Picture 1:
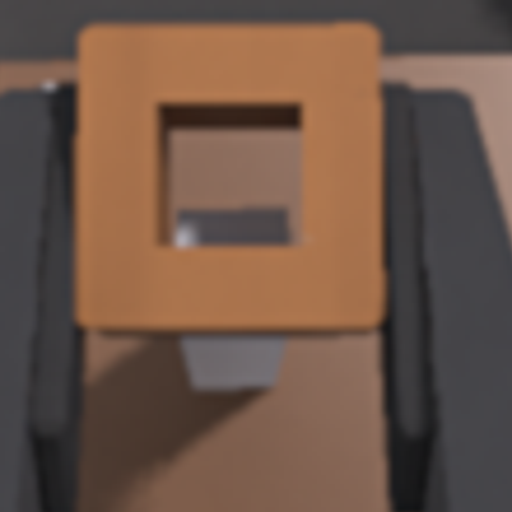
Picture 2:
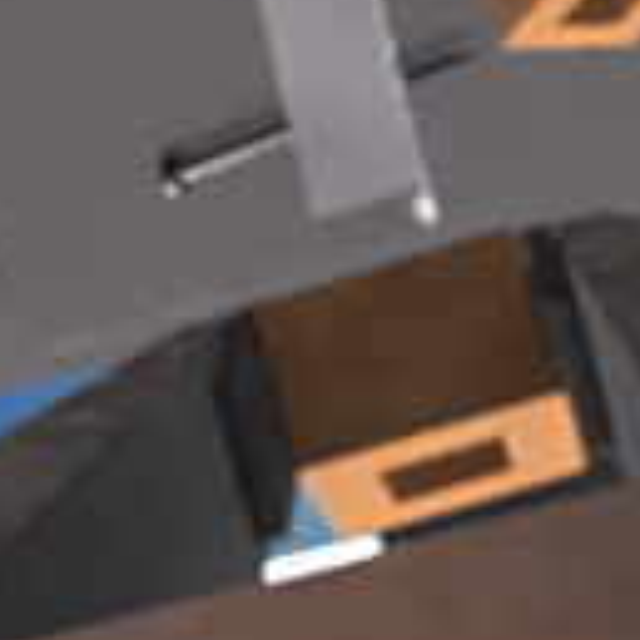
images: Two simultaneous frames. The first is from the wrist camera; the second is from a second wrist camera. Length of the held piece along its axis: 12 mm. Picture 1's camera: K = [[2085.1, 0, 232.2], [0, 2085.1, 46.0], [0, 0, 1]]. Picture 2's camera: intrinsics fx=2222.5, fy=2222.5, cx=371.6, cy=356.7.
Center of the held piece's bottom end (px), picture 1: (235, 196)
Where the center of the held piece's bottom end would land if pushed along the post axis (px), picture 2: (382, 238)
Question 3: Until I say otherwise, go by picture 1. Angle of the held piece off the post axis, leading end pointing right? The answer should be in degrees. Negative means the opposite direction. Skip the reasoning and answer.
2
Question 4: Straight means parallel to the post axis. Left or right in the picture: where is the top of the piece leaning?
Left
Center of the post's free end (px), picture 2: (376, 220)
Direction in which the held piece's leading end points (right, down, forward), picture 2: [-0.25, -0.90, 0.35]
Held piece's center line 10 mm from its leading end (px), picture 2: (440, 447)
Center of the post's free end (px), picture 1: (233, 264)
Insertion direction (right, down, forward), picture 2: [-0.23, -0.93, 0.29]
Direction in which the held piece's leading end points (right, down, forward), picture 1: [0.03, 0.18, 0.98]
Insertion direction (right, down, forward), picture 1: [0.00, 0.23, 0.97]
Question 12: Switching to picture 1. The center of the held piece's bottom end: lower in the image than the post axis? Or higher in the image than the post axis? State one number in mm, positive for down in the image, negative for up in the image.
-3.6
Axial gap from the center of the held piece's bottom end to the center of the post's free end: 5.2 mm
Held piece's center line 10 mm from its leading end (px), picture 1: (230, 177)
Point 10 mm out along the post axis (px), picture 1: (233, 243)
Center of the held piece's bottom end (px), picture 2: (400, 309)
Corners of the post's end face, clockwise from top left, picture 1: (175, 209), (289, 207), (291, 321), (176, 323)
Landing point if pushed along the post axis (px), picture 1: (235, 209)
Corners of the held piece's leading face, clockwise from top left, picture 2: (249, 303), (513, 222), (537, 314), (300, 386)
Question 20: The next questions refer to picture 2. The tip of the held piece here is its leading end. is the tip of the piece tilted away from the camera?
yes
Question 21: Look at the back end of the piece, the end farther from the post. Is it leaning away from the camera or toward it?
Toward it
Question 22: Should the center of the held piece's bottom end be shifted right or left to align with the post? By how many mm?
Left, 0.1 mm
